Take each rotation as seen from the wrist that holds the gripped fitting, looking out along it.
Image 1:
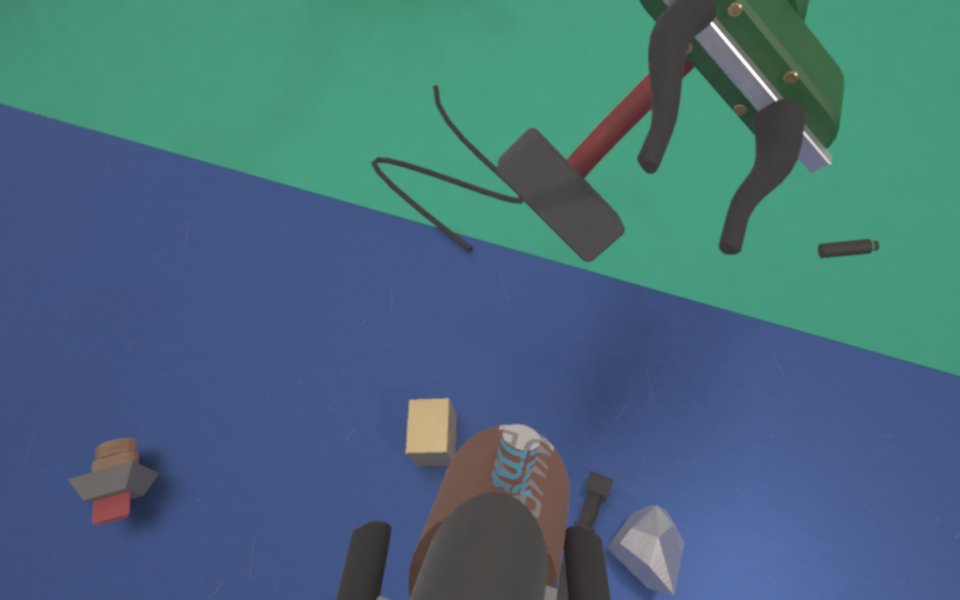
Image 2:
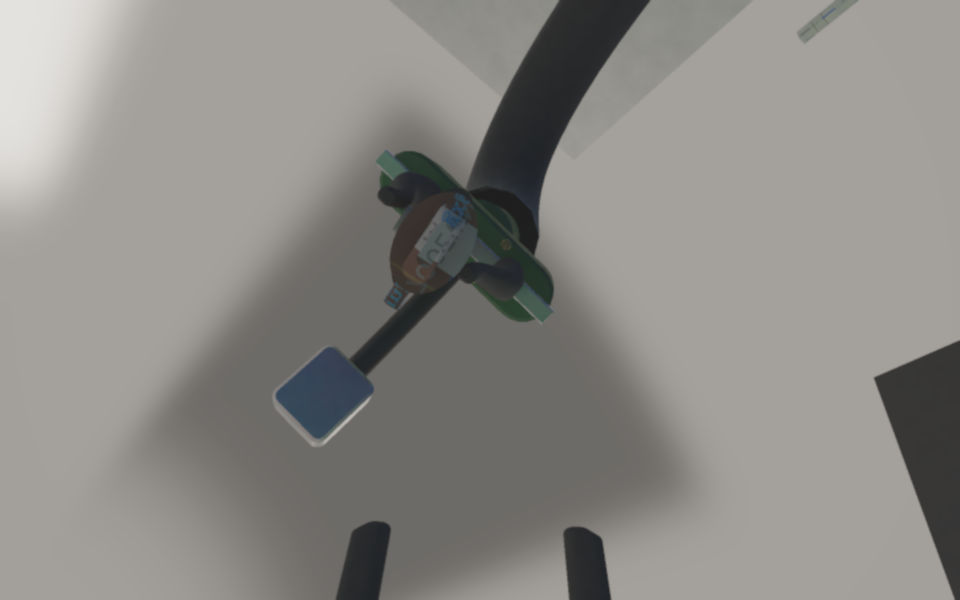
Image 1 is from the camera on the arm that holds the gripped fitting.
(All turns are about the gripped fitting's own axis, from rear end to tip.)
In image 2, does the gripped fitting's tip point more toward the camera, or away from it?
toward

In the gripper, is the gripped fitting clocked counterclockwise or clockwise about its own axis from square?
clockwise
